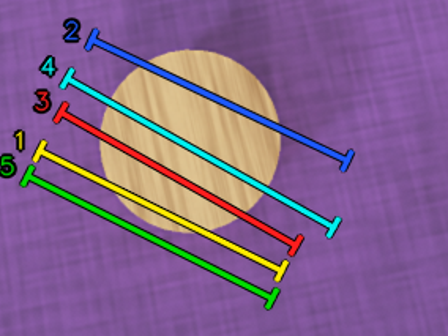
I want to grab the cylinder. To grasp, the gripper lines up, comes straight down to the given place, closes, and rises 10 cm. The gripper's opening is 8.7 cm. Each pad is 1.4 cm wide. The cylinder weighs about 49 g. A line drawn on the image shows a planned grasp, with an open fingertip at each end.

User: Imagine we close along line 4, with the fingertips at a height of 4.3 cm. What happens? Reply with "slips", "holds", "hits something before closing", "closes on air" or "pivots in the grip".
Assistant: closes on air
